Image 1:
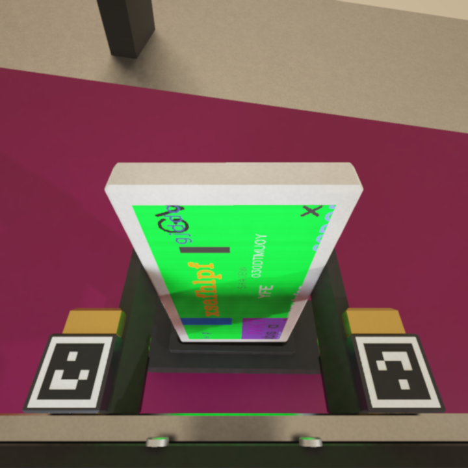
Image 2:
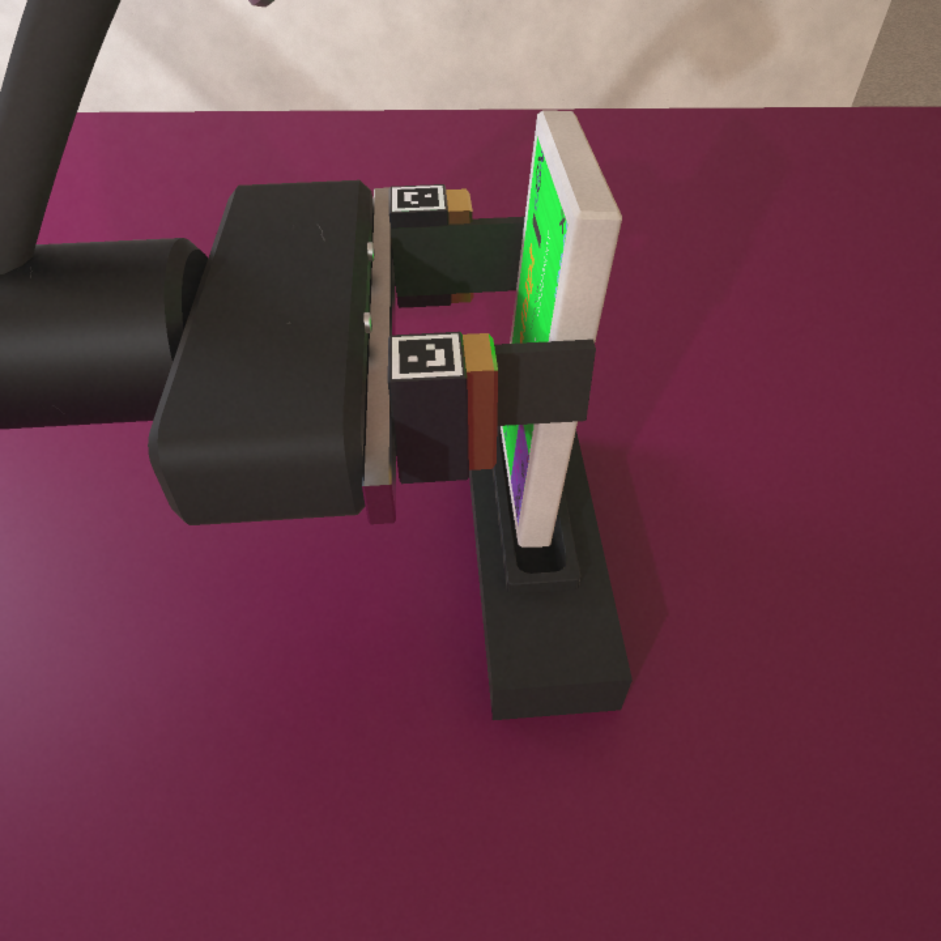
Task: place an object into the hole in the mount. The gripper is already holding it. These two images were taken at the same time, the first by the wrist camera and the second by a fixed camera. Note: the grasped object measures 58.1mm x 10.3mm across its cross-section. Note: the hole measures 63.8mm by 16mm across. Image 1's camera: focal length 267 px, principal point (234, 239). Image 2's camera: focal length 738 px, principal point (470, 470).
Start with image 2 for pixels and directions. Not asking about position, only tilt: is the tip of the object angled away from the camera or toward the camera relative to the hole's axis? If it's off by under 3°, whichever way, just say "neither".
Toward
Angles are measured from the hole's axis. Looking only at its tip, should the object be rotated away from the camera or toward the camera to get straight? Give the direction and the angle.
Away from the camera, 6°
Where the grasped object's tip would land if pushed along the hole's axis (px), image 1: (233, 335)
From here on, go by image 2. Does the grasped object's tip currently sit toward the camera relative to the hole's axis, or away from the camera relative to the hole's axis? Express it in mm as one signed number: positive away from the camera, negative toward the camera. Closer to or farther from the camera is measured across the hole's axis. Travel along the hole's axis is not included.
-0.5
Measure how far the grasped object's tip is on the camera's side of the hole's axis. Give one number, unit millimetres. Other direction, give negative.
0.5
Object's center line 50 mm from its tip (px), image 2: (542, 362)
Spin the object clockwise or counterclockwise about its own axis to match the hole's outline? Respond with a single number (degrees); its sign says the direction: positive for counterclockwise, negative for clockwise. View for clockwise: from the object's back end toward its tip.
0
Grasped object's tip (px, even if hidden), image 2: (523, 481)
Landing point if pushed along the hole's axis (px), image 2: (522, 493)
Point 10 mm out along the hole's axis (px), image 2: (532, 474)
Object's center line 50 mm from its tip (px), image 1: (234, 291)
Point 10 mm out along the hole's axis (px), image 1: (234, 325)
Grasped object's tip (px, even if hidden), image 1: (234, 332)
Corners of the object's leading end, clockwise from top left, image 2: (502, 426), (524, 426), (546, 545), (521, 546)
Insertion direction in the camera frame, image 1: [-0.09, 0.54, 0.84]
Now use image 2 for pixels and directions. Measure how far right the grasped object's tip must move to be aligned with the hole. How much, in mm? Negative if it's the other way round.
2.8
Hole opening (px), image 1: (233, 330)
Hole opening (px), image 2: (530, 492)
